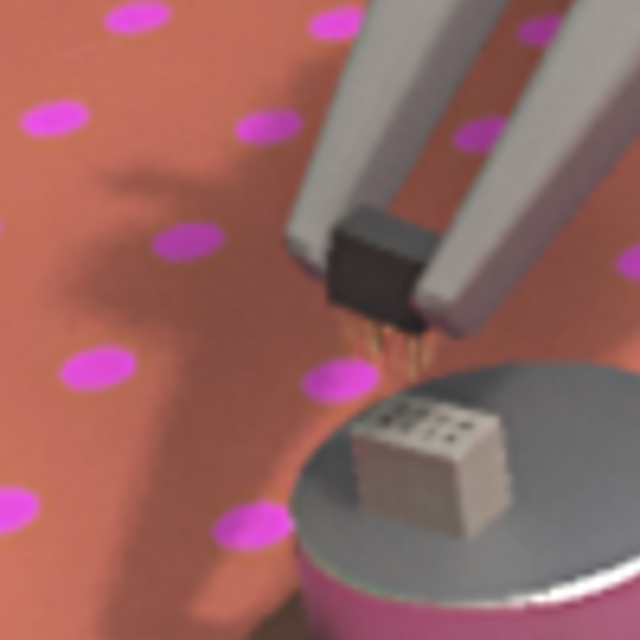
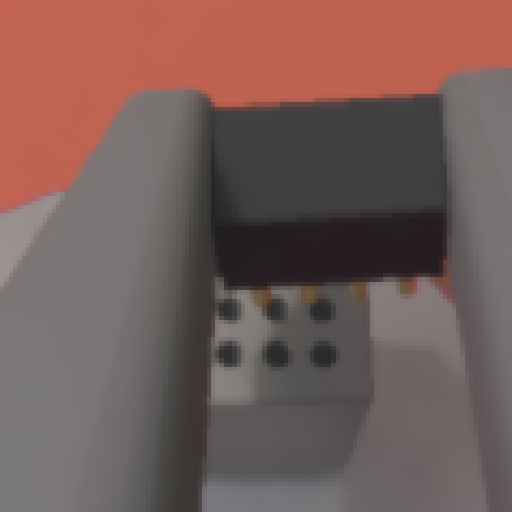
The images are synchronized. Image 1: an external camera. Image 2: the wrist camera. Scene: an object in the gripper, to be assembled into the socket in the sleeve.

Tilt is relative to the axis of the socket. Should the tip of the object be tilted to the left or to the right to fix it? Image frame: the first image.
The tip should be tilted to the right.
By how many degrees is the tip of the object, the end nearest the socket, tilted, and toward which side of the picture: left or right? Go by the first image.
11° to the left
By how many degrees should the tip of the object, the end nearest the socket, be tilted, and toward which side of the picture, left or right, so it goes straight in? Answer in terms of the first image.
11° to the right
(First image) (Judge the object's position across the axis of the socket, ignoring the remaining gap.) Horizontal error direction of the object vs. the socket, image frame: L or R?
L
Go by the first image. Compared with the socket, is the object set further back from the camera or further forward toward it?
Further back
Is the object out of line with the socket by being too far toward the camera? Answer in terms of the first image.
No
